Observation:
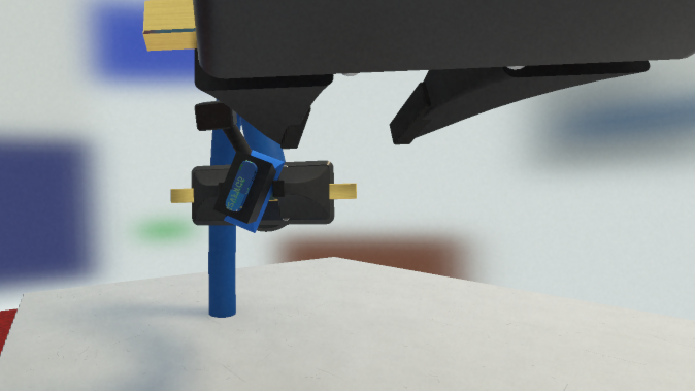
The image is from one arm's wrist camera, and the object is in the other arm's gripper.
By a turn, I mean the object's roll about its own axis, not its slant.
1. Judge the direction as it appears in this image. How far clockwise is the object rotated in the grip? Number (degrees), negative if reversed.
24
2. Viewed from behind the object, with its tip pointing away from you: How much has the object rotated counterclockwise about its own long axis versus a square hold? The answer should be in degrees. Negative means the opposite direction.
24
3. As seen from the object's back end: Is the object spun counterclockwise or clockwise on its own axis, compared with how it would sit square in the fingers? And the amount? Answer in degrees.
Counterclockwise, 24°
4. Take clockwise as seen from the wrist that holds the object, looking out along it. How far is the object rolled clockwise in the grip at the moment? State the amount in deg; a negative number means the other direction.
-24
